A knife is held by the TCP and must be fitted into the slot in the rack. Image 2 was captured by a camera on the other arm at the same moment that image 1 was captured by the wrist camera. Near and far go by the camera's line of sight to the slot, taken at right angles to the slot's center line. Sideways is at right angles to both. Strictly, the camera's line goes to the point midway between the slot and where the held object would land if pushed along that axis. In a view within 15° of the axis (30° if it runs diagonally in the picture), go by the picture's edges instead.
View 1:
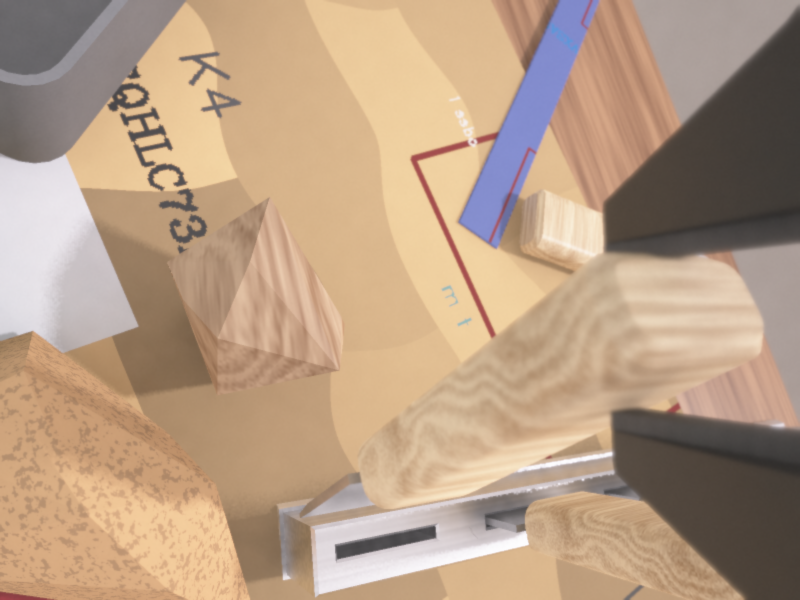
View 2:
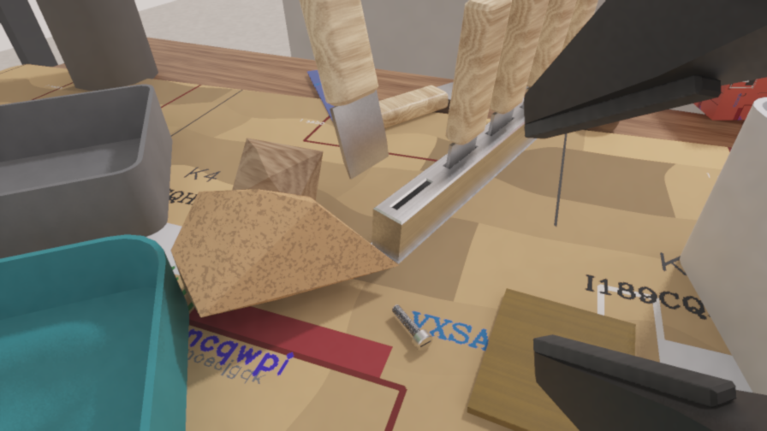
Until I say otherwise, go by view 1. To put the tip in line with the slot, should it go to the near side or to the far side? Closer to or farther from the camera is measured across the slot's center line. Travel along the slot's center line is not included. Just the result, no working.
Far side
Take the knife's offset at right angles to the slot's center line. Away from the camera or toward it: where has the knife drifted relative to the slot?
Toward it
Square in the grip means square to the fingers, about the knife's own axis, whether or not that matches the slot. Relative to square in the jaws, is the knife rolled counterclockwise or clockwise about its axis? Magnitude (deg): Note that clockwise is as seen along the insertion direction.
1° clockwise
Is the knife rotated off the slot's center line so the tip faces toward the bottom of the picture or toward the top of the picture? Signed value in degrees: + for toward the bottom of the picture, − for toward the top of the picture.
18
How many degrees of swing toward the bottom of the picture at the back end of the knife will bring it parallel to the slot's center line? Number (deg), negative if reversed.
18
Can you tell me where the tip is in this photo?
(354, 506)
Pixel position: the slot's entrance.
(389, 542)
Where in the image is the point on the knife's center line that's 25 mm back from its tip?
(401, 477)
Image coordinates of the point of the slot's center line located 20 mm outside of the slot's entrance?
(427, 558)
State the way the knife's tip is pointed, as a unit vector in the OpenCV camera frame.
[-0.42, 0.46, 0.78]
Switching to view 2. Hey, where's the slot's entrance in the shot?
(412, 193)
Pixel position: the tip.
(370, 167)
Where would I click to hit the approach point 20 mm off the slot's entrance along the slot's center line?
(415, 158)
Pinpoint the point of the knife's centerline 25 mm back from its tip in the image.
(357, 112)
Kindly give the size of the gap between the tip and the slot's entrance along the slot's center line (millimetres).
16.7
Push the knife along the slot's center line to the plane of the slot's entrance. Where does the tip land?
(369, 196)
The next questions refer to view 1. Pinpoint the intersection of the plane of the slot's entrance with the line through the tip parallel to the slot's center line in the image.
(328, 496)
